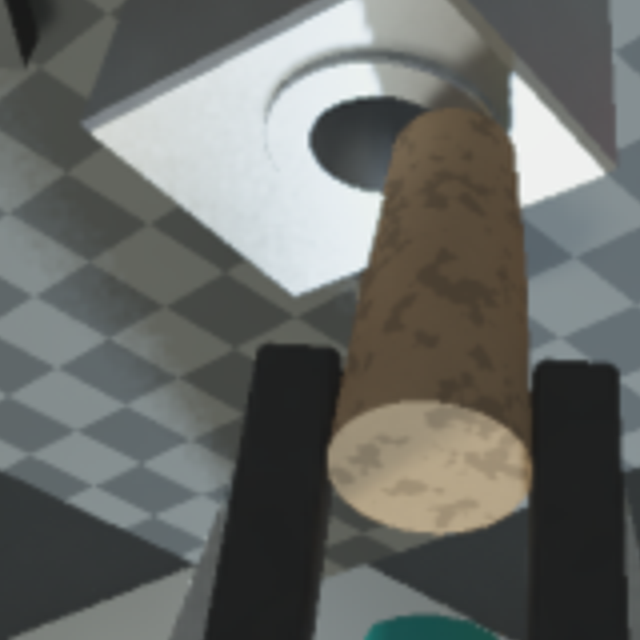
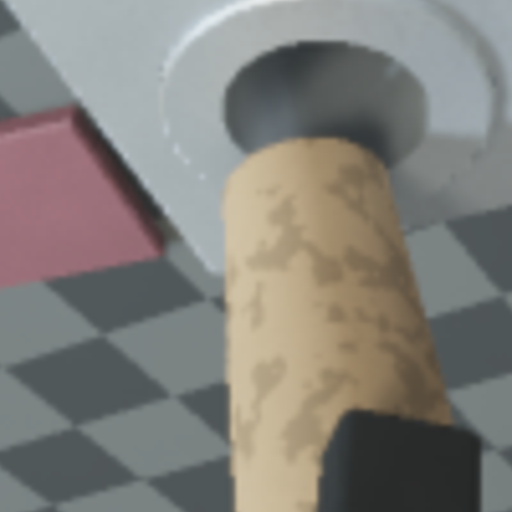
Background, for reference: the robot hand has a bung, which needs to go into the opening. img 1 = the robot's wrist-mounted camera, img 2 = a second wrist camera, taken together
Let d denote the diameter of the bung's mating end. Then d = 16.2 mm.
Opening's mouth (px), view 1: (382, 147)
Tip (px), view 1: (455, 158)
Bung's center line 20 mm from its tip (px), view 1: (444, 289)
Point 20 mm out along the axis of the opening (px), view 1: (361, 296)
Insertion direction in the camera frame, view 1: [0.07, -0.68, 0.73]
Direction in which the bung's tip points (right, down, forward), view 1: [0.06, -0.56, 0.83]
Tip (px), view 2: (305, 191)
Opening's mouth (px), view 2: (326, 114)
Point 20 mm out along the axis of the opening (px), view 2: (318, 320)
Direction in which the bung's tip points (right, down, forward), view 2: [-0.14, -0.75, 0.65]
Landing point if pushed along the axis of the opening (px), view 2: (306, 180)
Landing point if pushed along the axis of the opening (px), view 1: (456, 149)
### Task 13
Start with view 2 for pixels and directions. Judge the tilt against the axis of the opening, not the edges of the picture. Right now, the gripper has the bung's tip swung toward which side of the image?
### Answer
Left
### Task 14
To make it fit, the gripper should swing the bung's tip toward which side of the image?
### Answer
Right
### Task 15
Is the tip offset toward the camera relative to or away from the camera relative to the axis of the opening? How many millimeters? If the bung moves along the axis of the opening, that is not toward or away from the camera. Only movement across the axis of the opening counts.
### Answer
8.2 mm away
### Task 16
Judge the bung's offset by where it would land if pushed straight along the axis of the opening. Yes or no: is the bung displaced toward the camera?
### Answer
No
